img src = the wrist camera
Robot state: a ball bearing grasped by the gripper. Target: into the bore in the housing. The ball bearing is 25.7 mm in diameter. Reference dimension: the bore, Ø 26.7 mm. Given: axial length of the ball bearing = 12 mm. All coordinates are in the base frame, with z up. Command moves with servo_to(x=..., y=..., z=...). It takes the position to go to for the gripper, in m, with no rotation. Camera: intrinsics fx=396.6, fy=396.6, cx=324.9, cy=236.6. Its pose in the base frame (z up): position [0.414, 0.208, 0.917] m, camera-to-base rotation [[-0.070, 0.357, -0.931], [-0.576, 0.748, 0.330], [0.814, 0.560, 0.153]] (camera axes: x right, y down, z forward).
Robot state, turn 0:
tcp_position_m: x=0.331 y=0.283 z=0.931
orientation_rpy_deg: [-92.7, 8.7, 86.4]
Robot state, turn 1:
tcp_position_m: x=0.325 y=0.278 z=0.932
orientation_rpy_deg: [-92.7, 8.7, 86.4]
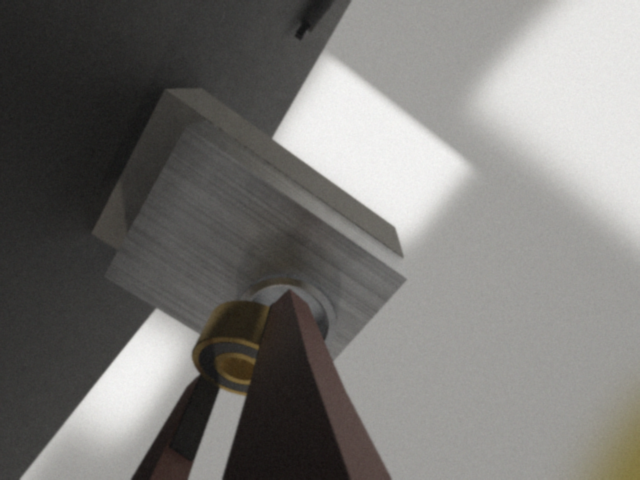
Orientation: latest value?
[-92.7, 8.7, 86.4]
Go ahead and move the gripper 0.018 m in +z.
servo_to(x=0.325, y=0.278, z=0.950)
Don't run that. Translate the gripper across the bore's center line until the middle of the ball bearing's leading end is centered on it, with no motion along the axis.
servo_to(x=0.325, y=0.282, z=0.942)
